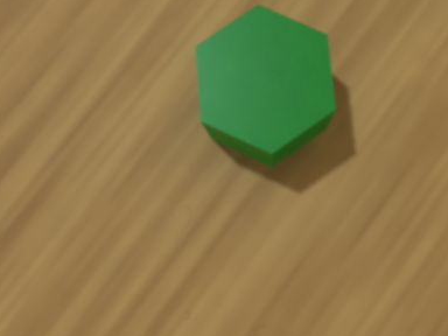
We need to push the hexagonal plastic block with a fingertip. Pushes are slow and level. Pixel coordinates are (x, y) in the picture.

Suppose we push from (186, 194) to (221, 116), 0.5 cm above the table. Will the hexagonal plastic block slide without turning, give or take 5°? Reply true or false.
false
